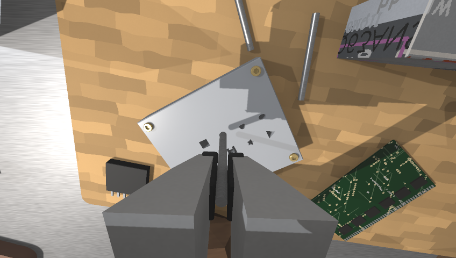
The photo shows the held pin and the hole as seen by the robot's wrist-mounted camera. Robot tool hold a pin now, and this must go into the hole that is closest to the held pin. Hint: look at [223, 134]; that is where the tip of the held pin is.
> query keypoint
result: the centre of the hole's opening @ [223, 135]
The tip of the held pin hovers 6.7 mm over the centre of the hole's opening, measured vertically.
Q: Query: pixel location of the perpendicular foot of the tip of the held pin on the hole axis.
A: [222, 139]

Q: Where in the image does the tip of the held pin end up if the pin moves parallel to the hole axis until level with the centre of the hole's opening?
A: [223, 130]

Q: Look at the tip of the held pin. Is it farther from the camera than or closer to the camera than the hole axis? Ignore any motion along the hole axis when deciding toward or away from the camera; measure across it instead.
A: Closer

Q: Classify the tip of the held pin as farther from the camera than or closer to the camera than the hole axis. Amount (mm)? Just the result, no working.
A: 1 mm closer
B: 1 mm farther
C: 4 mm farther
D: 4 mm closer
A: D

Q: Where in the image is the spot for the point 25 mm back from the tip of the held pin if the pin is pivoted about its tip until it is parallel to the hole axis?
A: [222, 157]

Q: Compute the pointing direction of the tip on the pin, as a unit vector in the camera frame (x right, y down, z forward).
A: [0.00, -0.36, 0.93]

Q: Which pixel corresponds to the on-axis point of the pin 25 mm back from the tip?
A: [222, 157]

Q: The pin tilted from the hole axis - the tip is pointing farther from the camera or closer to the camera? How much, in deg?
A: 1° closer
